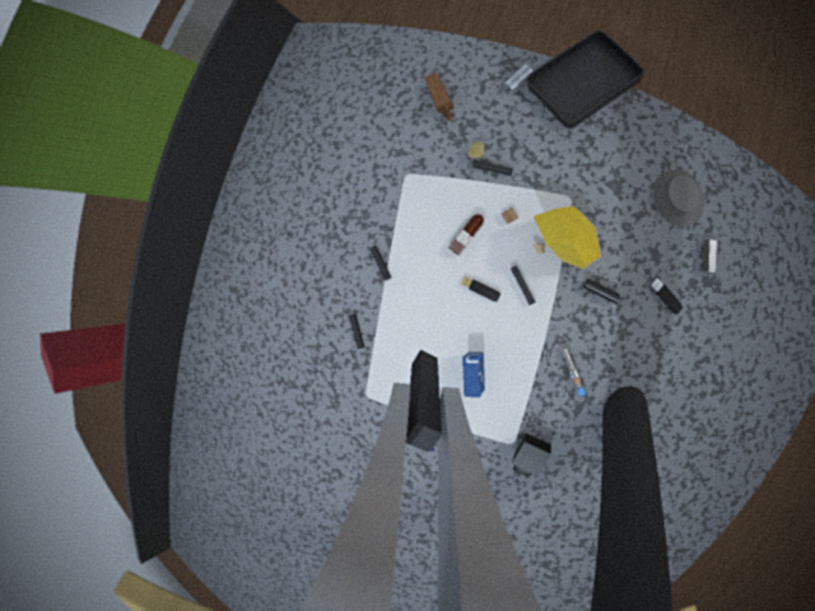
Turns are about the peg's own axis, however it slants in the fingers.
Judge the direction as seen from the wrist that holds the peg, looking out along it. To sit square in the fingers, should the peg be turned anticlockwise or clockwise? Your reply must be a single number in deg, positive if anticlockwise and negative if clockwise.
22.6
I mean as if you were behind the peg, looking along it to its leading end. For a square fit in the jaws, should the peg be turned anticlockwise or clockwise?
Anticlockwise
